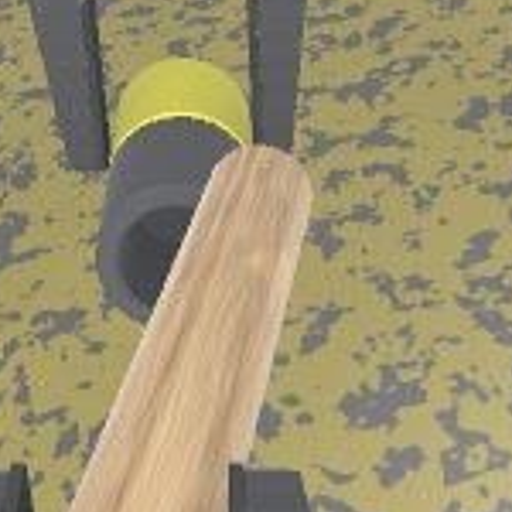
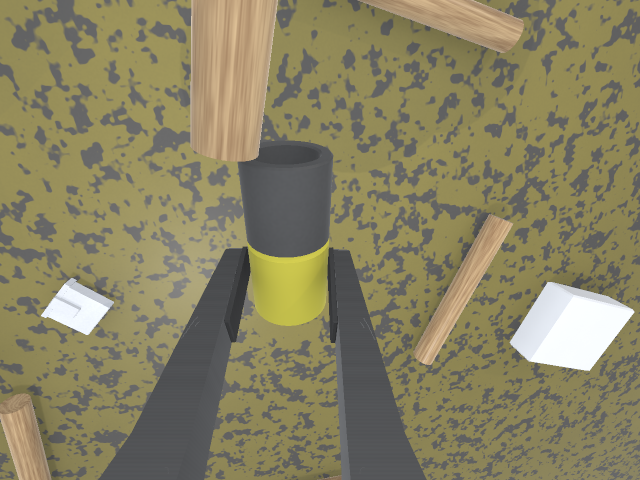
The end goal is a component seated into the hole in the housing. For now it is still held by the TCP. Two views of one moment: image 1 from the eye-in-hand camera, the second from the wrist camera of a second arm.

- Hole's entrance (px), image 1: (180, 264)
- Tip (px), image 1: (260, 194)
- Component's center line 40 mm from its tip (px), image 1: (175, 447)
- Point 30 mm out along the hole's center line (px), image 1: (176, 436)
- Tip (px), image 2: (225, 149)
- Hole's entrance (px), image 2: (285, 152)
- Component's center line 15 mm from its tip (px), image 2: (232, 42)
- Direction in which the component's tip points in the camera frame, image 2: [-0.22, 0.83, 0.51]
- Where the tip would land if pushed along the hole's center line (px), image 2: (228, 167)
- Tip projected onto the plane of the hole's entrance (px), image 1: (258, 180)
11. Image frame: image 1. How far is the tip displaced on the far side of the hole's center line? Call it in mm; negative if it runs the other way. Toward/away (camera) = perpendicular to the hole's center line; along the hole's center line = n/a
-9.5
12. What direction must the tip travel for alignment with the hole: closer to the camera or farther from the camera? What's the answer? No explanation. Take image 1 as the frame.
Farther
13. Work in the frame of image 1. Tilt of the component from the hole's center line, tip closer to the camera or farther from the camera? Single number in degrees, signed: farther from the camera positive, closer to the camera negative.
-1
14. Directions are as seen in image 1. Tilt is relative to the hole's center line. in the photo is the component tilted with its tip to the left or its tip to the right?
right
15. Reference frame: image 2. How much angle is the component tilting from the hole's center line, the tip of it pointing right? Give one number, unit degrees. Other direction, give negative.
-12
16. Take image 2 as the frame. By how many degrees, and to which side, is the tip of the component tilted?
12° to the left
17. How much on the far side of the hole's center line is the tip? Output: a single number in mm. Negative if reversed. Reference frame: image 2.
-7.6
